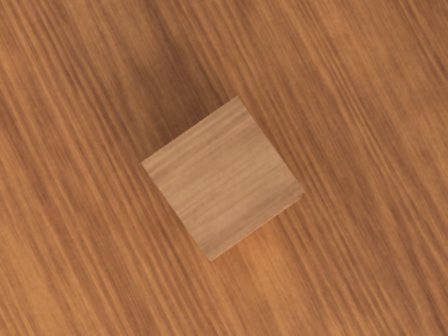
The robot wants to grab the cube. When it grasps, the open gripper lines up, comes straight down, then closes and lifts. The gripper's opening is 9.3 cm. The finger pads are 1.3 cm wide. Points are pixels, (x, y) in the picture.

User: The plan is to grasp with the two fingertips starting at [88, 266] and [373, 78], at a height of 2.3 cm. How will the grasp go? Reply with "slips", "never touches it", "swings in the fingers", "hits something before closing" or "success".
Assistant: success
